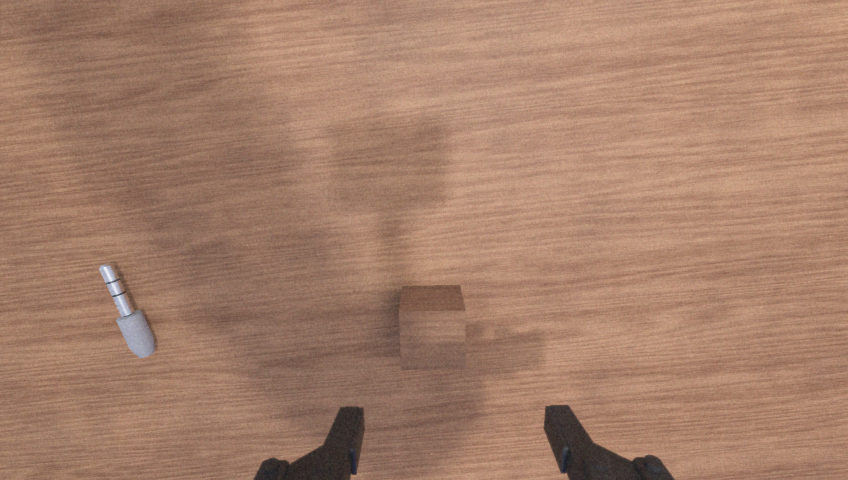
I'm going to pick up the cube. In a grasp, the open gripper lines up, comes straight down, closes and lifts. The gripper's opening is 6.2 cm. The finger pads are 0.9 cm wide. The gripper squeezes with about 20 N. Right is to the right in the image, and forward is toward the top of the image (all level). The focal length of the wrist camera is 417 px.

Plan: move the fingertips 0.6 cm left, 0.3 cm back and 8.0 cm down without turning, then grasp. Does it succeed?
Yes.

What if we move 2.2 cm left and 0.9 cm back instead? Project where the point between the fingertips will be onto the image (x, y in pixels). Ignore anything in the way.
[389, 439]
